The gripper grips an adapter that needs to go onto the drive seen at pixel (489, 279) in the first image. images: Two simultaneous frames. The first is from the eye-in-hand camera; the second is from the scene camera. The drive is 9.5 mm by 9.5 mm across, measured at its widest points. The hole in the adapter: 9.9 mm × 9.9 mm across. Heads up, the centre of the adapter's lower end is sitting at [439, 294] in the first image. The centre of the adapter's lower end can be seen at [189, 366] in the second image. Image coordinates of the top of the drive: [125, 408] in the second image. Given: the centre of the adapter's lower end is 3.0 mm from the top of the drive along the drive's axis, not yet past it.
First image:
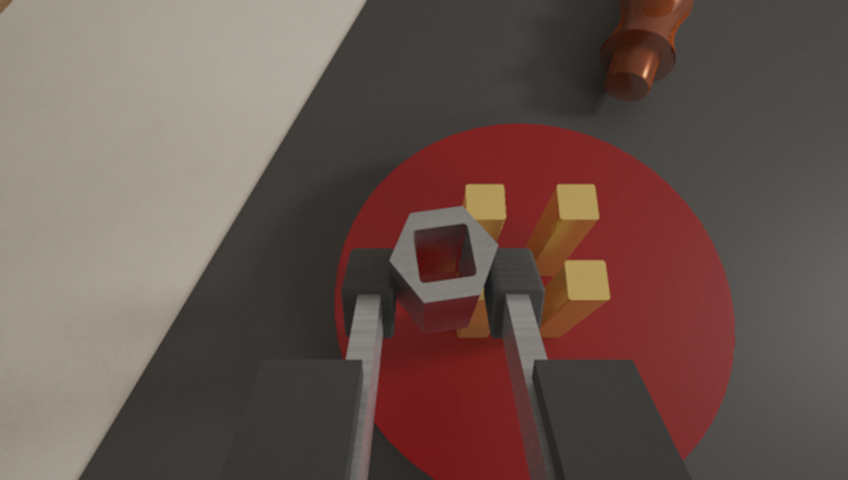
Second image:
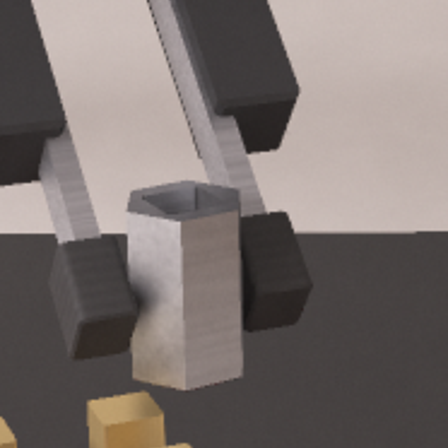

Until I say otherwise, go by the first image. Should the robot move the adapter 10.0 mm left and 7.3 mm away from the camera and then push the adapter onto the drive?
Not yet. That move goes the wrong way. Twist the adapter 9° clockwise, as seen from its top. Move the adapter 10.0 mm right and 7.3 mm away from the camera. Then slide it straight on.

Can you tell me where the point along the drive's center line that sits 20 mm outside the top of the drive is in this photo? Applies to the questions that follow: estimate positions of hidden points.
[501, 250]

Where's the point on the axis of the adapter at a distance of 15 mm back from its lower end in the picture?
[441, 274]

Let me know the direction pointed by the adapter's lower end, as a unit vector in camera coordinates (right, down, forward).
[0.00, 0.36, 0.93]

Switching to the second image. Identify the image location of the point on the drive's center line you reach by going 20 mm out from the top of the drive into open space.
[120, 285]

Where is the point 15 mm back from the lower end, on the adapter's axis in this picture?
[186, 276]

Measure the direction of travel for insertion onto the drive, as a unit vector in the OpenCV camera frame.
[-0.01, 0.95, 0.31]

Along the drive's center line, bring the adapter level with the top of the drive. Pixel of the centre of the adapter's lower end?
[189, 384]

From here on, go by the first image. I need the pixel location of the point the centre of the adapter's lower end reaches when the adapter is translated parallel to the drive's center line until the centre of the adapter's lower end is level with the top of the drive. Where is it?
[439, 297]
